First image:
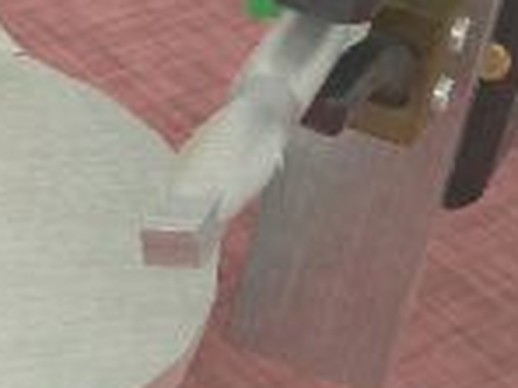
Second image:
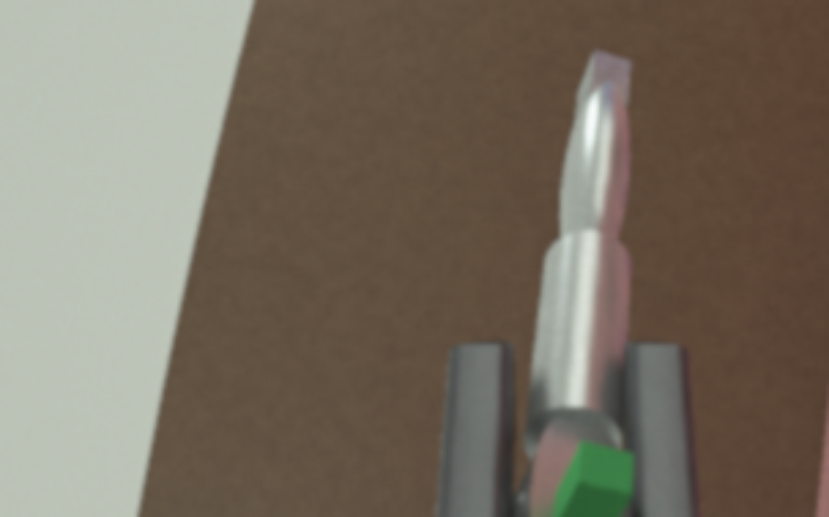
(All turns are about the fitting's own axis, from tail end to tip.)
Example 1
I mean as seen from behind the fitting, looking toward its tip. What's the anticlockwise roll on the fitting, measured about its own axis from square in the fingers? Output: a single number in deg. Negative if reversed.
-18
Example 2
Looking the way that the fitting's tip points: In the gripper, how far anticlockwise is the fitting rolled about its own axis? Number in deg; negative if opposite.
-18
